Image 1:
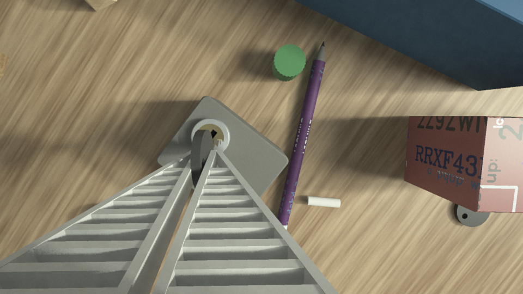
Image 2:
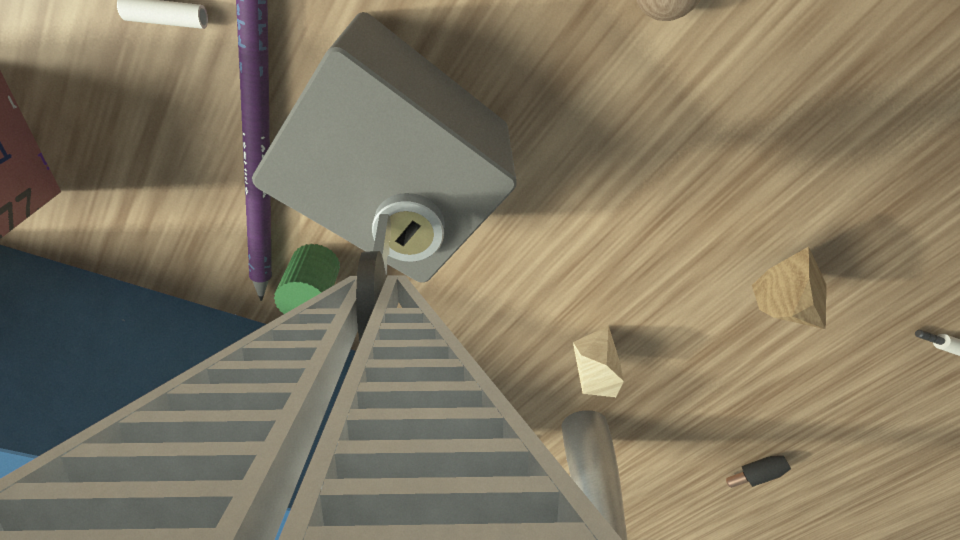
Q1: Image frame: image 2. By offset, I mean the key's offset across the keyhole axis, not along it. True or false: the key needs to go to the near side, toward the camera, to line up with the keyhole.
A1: False
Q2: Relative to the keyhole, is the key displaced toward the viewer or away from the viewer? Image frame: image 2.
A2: Toward the viewer
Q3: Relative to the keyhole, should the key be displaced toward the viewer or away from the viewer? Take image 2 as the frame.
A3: Away from the viewer
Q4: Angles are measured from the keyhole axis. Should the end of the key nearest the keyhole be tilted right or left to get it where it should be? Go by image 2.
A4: right
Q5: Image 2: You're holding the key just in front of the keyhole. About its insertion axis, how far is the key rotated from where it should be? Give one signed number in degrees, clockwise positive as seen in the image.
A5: -38.4°
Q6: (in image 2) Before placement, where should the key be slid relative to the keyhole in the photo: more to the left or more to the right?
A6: It should be slid more to the right.
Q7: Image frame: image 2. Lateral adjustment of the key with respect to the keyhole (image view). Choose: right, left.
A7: Right
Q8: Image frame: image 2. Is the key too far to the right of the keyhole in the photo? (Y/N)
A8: N
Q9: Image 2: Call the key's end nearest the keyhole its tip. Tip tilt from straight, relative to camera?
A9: 3.6° away from the camera.
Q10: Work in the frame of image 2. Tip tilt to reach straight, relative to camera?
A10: 3.6° toward the camera.
